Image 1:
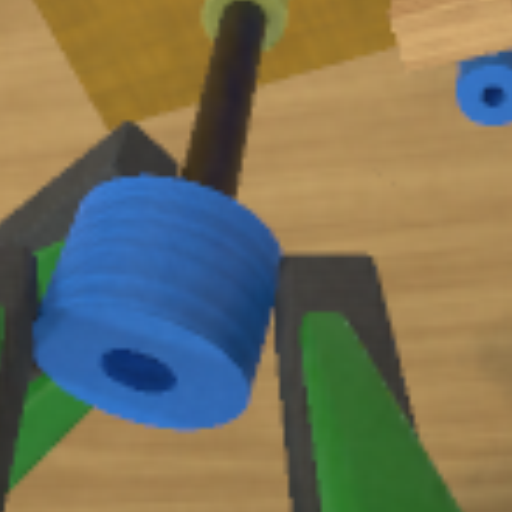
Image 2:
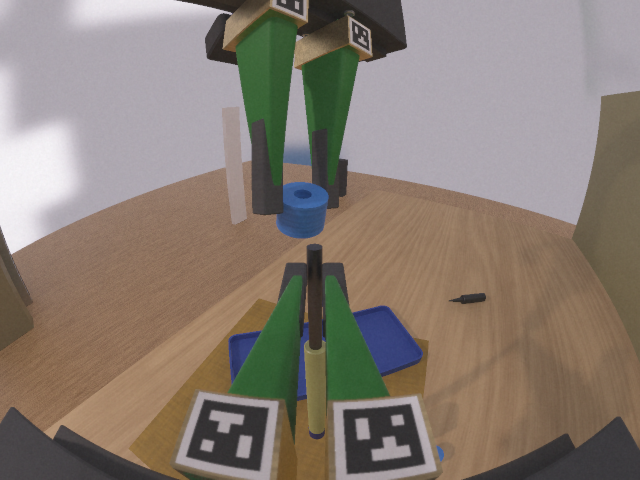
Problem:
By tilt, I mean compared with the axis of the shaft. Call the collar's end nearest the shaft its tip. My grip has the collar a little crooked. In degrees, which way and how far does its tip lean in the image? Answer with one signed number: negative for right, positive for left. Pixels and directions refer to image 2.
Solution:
5°
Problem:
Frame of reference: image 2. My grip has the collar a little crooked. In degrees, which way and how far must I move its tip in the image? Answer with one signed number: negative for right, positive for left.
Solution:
-5°
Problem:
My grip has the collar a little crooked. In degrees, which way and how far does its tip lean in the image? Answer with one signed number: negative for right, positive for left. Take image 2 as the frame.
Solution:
5°
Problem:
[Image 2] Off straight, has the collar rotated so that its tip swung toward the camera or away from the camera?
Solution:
Away from the camera
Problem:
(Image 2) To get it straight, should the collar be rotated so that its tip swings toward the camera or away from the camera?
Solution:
Toward the camera
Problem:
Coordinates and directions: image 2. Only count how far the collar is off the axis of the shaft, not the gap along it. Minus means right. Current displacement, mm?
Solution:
5.9 mm
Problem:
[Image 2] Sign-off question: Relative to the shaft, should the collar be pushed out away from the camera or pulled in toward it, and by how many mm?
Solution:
In toward the camera, 6.4 mm
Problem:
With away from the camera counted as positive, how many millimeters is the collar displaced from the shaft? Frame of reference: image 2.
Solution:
6.4 mm
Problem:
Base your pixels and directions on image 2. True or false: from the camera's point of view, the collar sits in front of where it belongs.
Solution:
False
